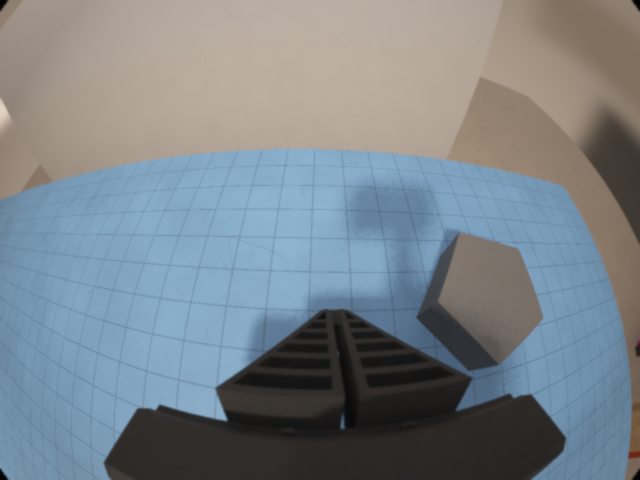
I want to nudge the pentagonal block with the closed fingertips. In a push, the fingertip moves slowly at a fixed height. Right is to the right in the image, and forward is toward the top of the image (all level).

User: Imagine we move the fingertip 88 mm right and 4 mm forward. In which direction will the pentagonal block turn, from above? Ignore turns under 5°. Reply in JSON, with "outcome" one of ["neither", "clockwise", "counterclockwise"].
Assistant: {"outcome": "neither"}
